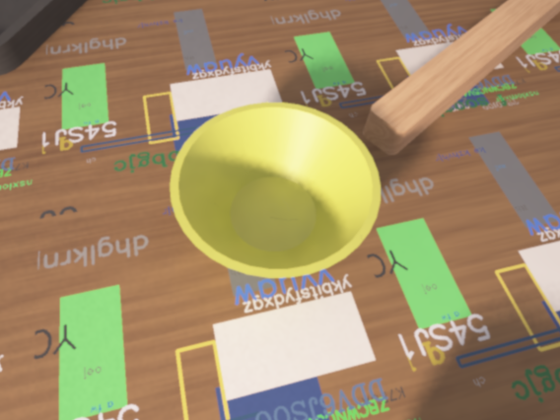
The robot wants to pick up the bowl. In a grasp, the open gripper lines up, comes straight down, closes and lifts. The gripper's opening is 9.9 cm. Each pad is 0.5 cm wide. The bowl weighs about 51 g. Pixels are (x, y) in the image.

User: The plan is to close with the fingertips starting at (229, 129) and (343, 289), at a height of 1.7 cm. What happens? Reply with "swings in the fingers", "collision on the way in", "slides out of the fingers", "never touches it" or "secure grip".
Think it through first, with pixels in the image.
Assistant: Way in: clear.
The fingers overlap it by 1.6 cm from their tips.
Width at the pads: 8.9 cm
Once gripped, the pads press on it about 5° from head-on.
Weight: about 51 g
Center of mass: (274, 200), 0.5 cm horizontally from the middle of where it's gripped
The pads can hold that.
Answer: secure grip
